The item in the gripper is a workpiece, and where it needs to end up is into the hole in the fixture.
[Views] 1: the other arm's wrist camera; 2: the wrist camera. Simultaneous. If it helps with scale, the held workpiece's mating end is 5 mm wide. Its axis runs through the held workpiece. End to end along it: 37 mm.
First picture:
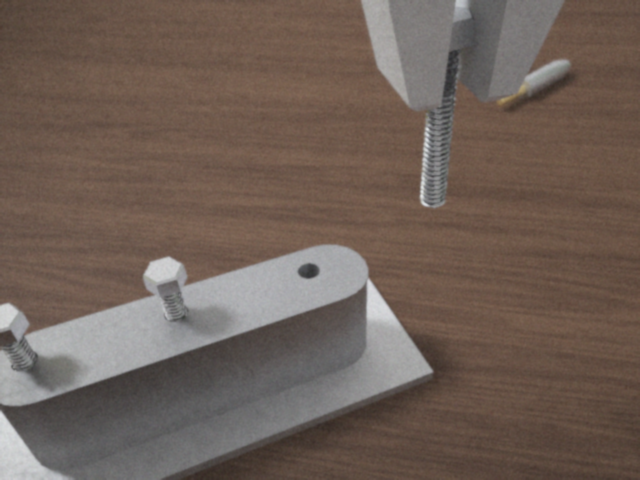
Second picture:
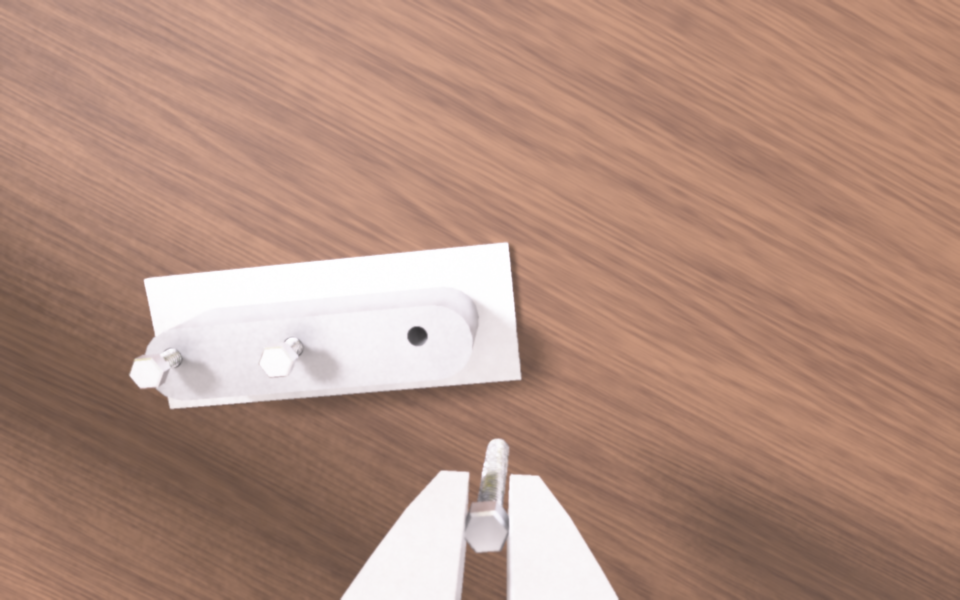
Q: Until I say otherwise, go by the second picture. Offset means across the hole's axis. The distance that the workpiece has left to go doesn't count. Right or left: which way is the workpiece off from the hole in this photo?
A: It's off to the right.
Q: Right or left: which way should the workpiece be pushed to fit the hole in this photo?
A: It should be pushed to the left.
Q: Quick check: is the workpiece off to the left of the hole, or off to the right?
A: It's off to the right.
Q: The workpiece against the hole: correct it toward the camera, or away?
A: toward the camera
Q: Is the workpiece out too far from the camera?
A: Yes
